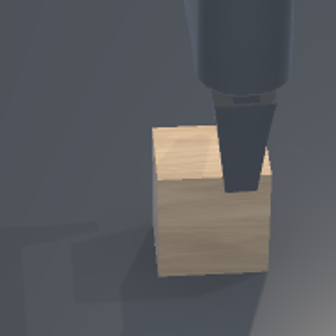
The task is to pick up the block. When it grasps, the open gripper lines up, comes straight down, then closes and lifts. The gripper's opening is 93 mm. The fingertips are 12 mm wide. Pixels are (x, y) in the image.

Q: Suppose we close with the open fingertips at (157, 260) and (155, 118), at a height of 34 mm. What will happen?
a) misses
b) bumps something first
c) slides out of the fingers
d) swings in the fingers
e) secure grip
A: e
